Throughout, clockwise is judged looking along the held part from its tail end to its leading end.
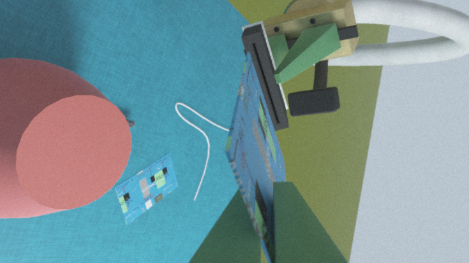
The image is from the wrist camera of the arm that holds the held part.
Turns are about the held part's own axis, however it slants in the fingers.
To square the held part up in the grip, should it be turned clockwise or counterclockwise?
clockwise
